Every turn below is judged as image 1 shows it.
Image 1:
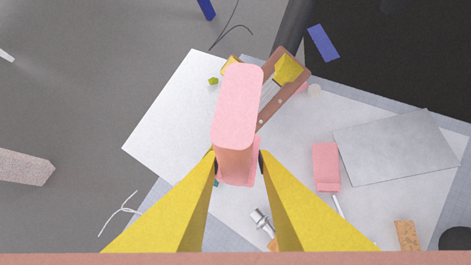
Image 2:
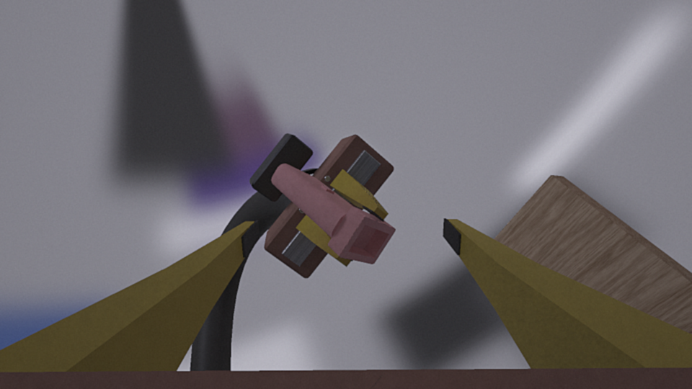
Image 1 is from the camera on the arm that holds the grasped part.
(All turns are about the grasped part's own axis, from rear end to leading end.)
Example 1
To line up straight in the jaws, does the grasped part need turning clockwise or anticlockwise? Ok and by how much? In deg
10° anticlockwise
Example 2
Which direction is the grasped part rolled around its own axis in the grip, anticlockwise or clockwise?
Clockwise
